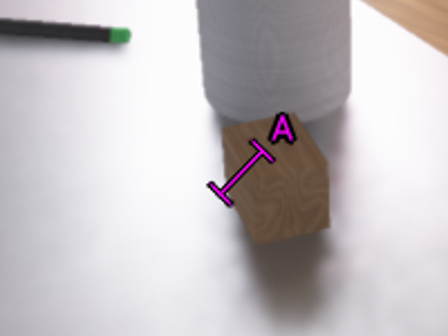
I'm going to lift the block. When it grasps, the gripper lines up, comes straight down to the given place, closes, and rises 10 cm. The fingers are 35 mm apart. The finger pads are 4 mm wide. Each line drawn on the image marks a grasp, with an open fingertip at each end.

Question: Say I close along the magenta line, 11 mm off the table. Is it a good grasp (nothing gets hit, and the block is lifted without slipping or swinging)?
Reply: No
